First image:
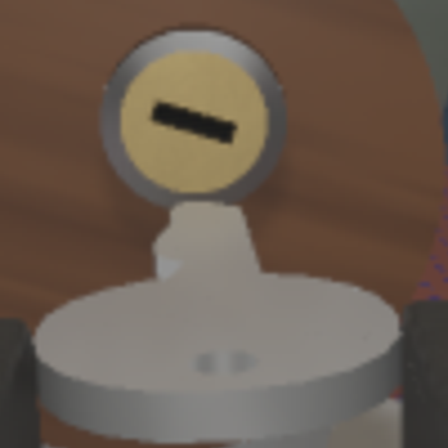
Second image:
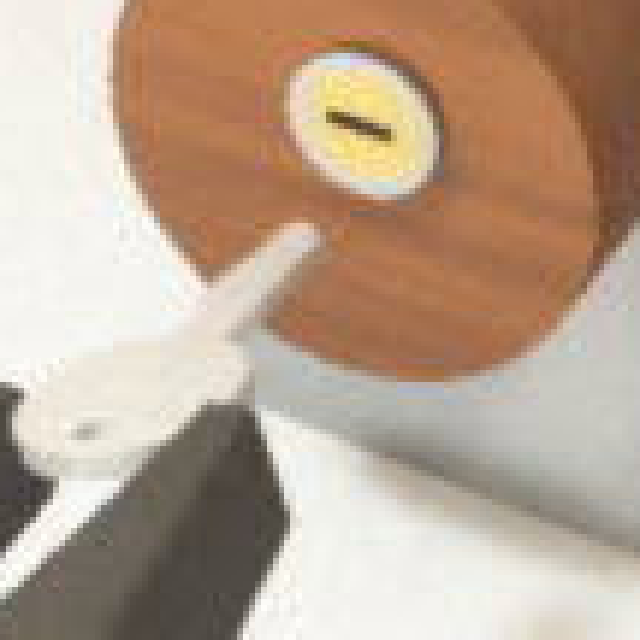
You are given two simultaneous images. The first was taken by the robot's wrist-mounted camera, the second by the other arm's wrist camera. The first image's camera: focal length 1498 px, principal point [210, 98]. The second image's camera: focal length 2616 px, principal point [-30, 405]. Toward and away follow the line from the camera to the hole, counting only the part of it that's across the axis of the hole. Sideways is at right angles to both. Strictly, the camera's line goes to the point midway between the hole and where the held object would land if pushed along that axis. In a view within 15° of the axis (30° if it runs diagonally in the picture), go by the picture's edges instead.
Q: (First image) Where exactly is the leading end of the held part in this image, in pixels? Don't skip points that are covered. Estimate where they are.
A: [192, 213]
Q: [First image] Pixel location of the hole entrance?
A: [193, 122]
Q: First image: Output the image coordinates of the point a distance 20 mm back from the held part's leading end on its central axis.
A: [205, 280]
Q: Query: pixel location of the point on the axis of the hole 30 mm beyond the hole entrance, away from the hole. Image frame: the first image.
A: [188, 220]
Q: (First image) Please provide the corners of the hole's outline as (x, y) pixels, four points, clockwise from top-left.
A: [155, 99], [238, 123], [231, 145], [149, 121]
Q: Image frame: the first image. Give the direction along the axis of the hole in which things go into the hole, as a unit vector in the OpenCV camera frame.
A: [0.00, -0.23, 0.97]
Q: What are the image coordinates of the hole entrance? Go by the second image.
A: [360, 126]
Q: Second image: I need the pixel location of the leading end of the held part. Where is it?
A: [301, 232]
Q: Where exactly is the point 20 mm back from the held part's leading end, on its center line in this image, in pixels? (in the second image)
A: [208, 328]
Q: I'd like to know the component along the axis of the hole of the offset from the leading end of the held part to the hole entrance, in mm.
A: 14.8
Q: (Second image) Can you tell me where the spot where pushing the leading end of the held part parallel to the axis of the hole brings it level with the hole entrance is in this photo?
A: [370, 160]
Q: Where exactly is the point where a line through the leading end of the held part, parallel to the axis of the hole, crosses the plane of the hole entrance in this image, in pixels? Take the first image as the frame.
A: [194, 165]
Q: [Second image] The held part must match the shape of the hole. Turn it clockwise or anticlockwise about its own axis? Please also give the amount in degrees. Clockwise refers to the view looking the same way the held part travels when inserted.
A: 20° clockwise
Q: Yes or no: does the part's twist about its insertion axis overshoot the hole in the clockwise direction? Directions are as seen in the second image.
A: No
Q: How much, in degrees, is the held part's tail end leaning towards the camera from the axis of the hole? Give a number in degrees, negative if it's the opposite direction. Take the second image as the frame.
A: +5
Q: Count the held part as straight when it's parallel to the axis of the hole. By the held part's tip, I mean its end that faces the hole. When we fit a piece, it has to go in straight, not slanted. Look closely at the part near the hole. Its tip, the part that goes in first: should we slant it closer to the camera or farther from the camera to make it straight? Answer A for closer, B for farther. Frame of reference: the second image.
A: A
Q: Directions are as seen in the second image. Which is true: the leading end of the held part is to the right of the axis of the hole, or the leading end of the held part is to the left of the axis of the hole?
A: right
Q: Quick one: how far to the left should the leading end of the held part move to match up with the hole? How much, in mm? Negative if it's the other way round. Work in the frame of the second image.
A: +3.2
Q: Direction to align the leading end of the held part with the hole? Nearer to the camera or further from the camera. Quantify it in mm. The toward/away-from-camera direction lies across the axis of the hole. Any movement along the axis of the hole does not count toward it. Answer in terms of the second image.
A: 2.7 mm nearer
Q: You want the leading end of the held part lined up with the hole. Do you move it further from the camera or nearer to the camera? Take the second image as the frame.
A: nearer
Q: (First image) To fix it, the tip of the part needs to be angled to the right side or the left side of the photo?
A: It needs to be angled to the right side.
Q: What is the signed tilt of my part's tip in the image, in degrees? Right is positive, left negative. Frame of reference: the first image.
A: -3°
